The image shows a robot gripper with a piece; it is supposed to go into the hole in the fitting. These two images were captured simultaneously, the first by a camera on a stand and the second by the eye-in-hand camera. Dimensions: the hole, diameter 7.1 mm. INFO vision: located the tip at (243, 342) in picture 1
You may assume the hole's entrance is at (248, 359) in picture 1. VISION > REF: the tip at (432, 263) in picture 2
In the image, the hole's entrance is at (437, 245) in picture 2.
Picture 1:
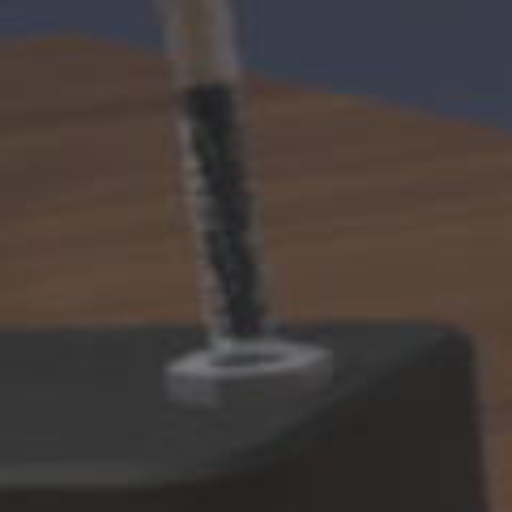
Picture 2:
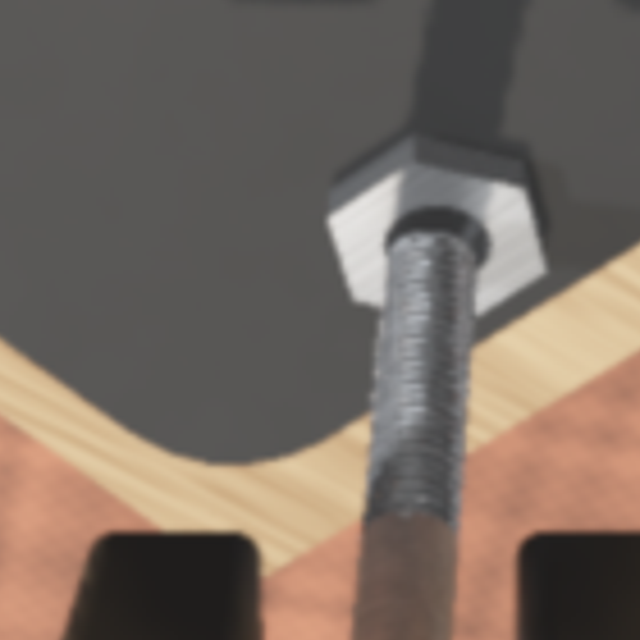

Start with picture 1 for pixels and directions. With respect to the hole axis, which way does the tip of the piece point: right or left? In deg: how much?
right, 3 degrees
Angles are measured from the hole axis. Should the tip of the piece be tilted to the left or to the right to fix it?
The tip should be tilted to the left.
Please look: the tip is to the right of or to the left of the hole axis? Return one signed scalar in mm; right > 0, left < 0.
0
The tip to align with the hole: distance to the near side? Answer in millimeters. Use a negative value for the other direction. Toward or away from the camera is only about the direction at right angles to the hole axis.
0
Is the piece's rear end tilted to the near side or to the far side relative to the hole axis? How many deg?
near side, 1 degree
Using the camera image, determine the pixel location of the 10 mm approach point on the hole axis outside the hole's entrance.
(237, 247)
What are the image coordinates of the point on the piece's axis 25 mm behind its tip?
(202, 59)
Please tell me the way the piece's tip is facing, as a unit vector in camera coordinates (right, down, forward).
[0.13, 0.97, 0.21]
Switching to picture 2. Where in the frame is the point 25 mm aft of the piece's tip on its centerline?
(407, 567)
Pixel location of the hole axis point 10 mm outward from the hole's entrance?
(436, 358)
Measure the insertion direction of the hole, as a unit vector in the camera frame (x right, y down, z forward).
[0.02, -0.60, 0.80]
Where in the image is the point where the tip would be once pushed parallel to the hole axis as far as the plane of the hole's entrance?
(432, 246)
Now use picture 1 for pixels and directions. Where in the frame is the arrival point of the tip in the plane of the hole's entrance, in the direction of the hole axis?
(245, 360)
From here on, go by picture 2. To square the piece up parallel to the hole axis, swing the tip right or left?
left
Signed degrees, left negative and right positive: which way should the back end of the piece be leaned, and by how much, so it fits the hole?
+3°
